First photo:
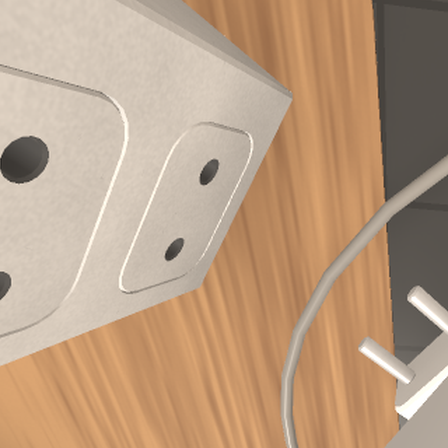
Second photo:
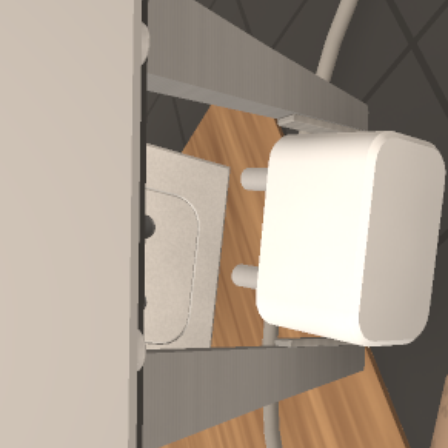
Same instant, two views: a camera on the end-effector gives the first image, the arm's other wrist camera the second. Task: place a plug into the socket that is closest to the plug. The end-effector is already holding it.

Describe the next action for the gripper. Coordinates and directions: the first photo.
Tilt the plug's tail end 3.6 degrees toward the top of the picture and 10.6 degrees nearer to the camera, pivoting on its tip. Twist it 6.4 degrees clockwise, as seen from its tail end. Shift the plug 5.5 mm toward the bottom of the picture and 1.1 mm further from the camera. Then push it straight in.
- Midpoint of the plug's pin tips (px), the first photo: [386, 317]
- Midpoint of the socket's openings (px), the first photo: [191, 212]
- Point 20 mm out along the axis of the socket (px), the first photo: [279, 272]
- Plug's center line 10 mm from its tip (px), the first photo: [416, 342]
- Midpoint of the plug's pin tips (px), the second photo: [243, 227]
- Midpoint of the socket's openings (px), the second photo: [139, 264]
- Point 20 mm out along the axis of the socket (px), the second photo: [177, 260]
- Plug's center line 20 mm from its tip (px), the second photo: [315, 234]
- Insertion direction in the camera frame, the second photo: [-0.62, -0.01, 0.79]
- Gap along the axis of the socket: 45.1 mm
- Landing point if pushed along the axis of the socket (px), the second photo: [145, 242]
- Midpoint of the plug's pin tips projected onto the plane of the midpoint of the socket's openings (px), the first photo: [203, 189]
